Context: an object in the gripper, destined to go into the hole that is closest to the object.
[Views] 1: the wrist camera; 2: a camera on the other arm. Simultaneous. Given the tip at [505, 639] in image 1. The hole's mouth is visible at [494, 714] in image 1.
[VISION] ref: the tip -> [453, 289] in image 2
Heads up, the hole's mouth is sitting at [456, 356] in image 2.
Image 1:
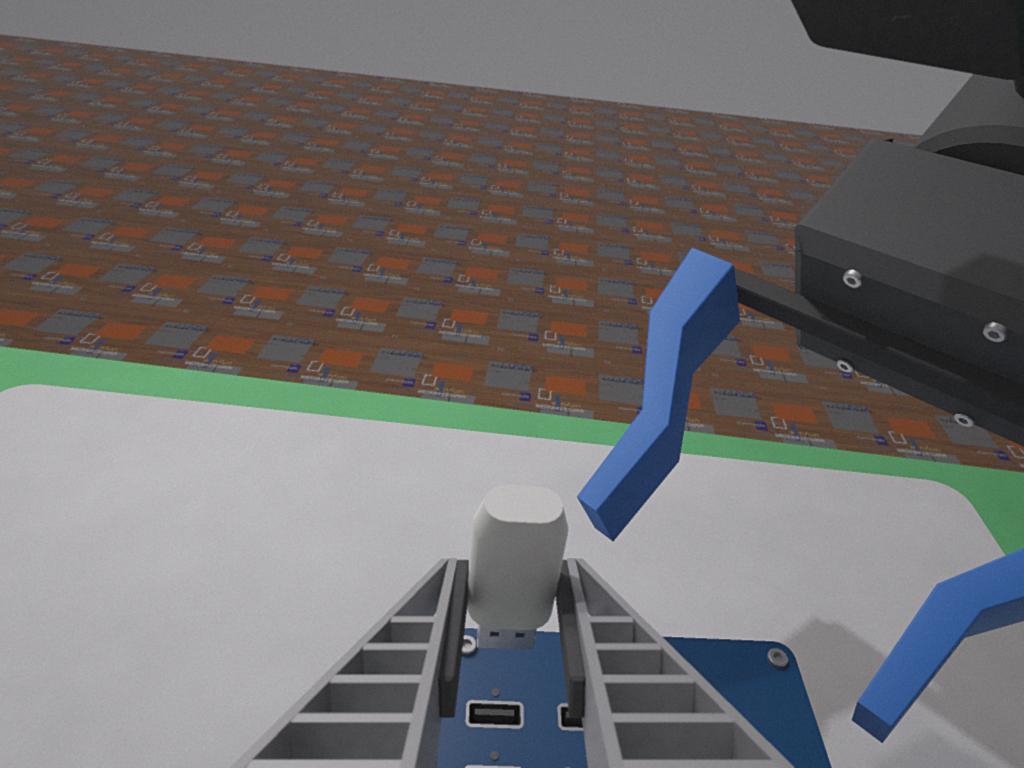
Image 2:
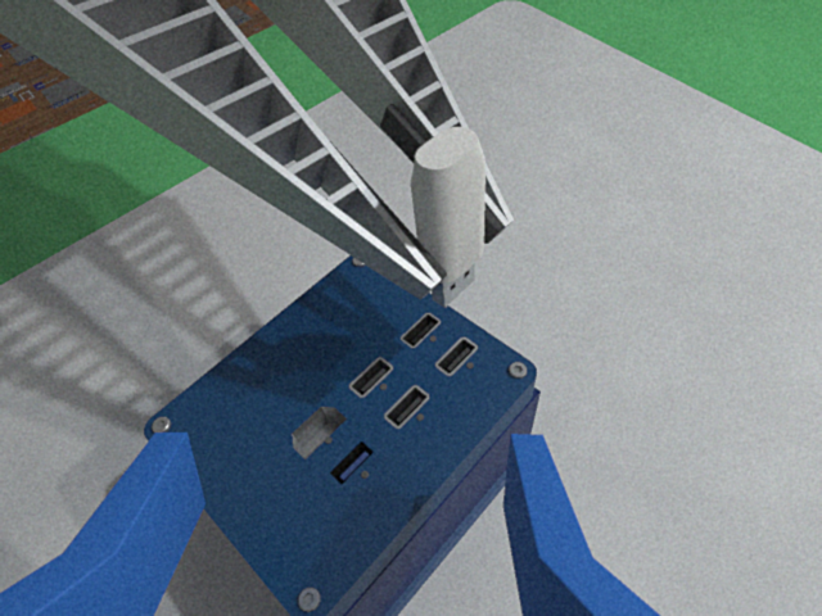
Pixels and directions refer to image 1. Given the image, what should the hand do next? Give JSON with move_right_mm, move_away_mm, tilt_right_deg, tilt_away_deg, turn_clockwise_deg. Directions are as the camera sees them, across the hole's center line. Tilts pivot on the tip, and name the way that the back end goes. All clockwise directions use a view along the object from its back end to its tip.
{"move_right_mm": 0.1, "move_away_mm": 0.0, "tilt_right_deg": 0, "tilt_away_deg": 0, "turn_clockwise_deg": 0}
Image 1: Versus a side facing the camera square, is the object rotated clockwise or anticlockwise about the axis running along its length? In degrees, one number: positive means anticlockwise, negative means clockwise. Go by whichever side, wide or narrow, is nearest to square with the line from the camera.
7
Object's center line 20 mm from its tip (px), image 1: [512, 584]
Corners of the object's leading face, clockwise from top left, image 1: [477, 628], [532, 631], [533, 650], [476, 648]
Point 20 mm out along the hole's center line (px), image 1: [500, 672]
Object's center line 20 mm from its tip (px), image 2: [451, 235]
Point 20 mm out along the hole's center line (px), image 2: [455, 319]
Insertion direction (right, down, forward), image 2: [0.09, 0.56, 0.82]
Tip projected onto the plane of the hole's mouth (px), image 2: [456, 355]
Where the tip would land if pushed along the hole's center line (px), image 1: [494, 714]
